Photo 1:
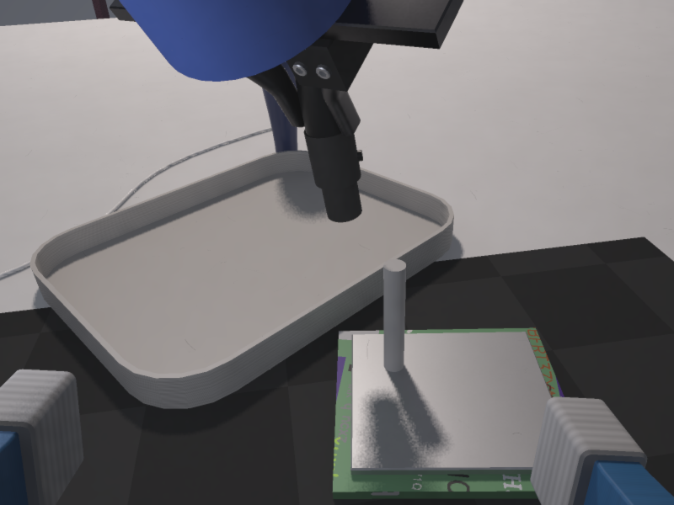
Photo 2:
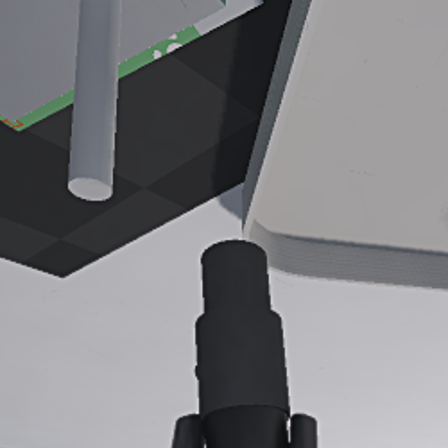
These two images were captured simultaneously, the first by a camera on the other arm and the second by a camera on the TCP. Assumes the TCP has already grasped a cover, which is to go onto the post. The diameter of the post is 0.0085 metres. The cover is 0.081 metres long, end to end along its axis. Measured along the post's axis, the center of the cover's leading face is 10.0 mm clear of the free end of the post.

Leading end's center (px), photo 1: [344, 213]
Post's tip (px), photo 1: [394, 265]
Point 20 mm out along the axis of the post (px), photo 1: [395, 218]
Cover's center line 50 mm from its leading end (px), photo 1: [321, 93]
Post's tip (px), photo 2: [90, 189]
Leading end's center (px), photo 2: [233, 257]
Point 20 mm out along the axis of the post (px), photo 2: [84, 281]
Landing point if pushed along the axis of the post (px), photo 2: [234, 215]
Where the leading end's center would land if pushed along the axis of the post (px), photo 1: [345, 234]
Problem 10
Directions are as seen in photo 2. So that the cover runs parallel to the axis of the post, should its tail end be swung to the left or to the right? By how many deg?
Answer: Left, 4°
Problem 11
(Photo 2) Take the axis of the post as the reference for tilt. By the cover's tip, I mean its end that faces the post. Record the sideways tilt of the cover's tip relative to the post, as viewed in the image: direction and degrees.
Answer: Left, 4°
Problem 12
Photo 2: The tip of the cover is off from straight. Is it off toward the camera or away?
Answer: away
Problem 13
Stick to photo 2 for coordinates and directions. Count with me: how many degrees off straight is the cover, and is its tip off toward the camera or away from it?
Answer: 7 degrees, away from the camera.
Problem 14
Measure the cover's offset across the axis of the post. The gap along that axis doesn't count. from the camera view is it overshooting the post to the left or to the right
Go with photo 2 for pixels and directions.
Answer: to the right
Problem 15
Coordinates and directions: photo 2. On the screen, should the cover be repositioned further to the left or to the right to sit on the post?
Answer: It should be repositioned further to the left.
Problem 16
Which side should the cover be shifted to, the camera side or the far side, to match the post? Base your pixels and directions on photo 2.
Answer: The camera side, 3.9 mm.
